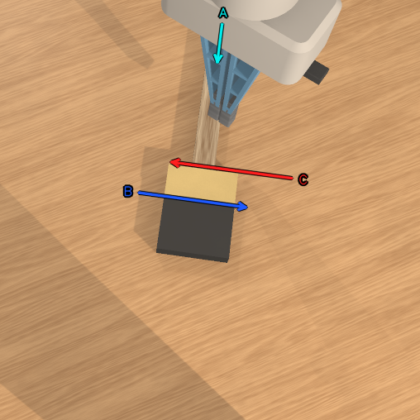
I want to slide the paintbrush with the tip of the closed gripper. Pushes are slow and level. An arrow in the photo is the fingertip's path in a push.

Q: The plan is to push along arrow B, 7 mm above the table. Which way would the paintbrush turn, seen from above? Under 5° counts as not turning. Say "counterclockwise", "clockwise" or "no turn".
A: counterclockwise
